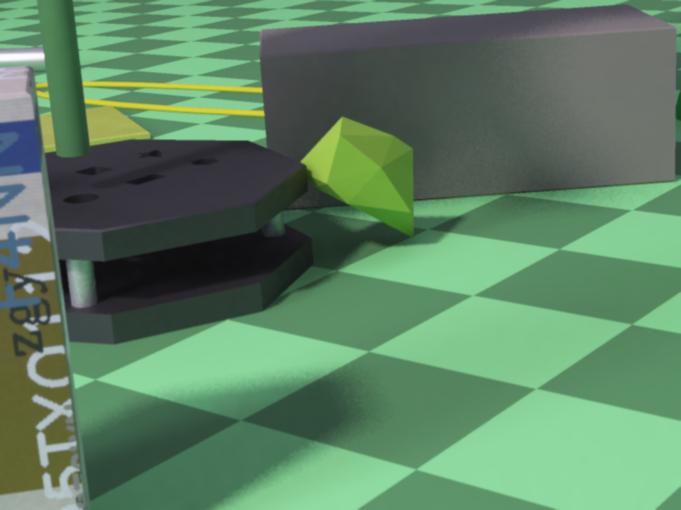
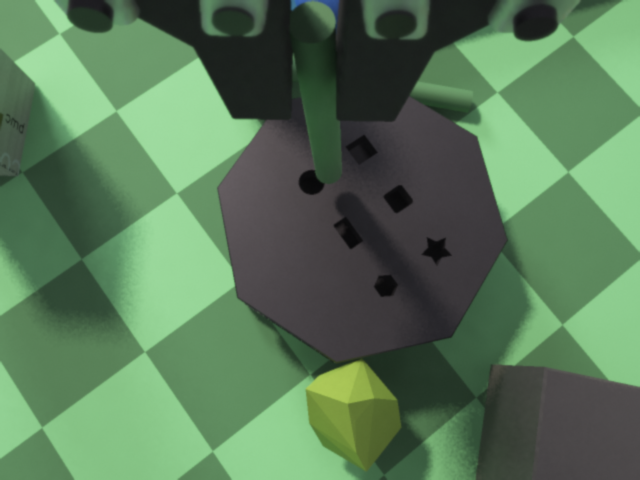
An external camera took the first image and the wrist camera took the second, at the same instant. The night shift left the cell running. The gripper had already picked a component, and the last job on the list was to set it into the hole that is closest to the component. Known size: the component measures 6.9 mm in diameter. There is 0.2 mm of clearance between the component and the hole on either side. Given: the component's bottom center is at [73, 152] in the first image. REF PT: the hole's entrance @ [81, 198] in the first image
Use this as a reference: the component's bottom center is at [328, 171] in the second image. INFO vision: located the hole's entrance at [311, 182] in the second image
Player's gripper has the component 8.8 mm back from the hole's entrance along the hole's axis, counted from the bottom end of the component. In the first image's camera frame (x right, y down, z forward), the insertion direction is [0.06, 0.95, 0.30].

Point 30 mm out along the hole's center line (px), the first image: [63, 51]
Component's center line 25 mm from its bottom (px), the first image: [58, 31]
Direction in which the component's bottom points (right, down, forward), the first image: [0.05, 0.93, 0.36]
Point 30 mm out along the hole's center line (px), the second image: [311, 140]
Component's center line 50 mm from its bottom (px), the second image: [317, 74]
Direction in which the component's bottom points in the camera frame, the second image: [0.05, 0.22, 0.97]
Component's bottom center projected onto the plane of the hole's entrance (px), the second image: [327, 181]
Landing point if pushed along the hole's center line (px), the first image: [78, 193]
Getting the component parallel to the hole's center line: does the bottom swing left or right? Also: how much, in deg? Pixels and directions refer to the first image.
0°
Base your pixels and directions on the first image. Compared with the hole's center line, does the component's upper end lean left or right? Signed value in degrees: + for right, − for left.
0
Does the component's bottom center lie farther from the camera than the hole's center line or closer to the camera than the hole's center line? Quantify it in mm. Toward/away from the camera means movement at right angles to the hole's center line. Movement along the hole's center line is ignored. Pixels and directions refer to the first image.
Farther, 4.4 mm
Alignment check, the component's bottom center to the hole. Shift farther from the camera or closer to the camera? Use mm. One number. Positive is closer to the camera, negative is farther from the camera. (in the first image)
4.4
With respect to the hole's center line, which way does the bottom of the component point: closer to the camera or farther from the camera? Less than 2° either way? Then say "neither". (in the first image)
Farther
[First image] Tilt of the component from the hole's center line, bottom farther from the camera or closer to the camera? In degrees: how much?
Farther, 4°
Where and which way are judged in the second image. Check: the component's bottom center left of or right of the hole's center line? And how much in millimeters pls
Right, 4.4 mm
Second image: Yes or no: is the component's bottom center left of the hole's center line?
No
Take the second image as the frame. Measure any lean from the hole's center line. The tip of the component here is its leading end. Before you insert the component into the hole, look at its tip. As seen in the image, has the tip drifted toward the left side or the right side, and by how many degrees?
The right side, 4 degrees
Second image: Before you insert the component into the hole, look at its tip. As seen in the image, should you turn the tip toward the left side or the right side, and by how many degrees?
The left side, 4 degrees
